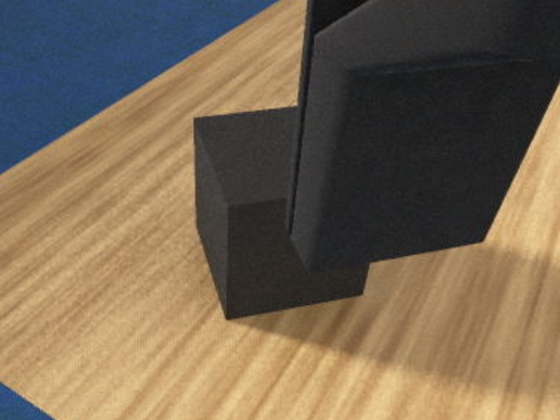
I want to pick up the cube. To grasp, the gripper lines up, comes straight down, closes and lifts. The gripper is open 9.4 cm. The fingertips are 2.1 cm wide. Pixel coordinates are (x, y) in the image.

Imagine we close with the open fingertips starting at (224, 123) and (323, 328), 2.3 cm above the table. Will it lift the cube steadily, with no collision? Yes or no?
Yes
